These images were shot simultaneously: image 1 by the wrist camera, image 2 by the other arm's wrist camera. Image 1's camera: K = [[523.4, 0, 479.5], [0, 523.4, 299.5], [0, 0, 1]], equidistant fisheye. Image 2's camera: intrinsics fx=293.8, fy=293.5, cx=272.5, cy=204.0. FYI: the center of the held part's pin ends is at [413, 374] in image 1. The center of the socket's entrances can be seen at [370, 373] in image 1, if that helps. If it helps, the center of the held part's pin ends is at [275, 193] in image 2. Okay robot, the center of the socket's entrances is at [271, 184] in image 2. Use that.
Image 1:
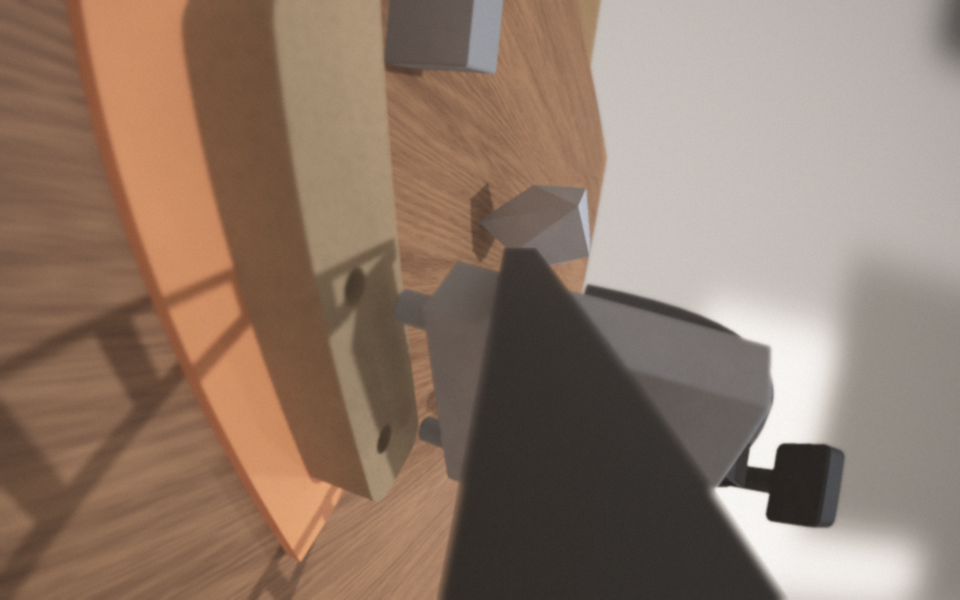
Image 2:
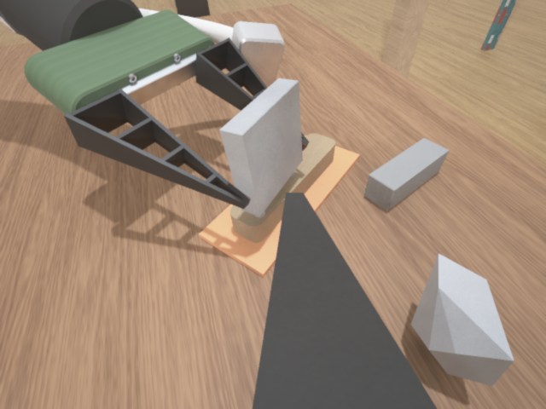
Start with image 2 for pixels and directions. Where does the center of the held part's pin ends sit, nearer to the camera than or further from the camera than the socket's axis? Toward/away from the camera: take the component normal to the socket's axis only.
nearer
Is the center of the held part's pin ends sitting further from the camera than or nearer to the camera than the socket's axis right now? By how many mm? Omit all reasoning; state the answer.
12.3 mm nearer
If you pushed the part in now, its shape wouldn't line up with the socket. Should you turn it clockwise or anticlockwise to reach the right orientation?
Turn it clockwise.
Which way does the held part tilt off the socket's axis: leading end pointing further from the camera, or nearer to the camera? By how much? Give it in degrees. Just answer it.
1° nearer
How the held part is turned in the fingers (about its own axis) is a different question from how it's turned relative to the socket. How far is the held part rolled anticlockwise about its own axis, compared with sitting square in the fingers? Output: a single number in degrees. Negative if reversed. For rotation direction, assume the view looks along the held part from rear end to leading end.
6
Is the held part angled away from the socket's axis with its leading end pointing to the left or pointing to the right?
right
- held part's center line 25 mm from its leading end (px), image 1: [528, 413]
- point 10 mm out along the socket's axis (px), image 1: [419, 388]
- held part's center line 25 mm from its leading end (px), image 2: [271, 162]
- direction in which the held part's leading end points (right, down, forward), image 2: [0.11, 0.69, 0.71]
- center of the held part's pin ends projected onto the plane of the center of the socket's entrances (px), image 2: [275, 197]
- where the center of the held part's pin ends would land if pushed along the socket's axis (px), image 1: [398, 370]
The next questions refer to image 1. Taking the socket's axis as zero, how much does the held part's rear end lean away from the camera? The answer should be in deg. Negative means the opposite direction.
-2
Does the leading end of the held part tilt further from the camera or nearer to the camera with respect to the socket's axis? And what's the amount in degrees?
2° further
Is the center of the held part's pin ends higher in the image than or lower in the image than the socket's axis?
higher
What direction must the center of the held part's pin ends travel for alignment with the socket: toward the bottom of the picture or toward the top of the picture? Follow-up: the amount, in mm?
2.2 mm down
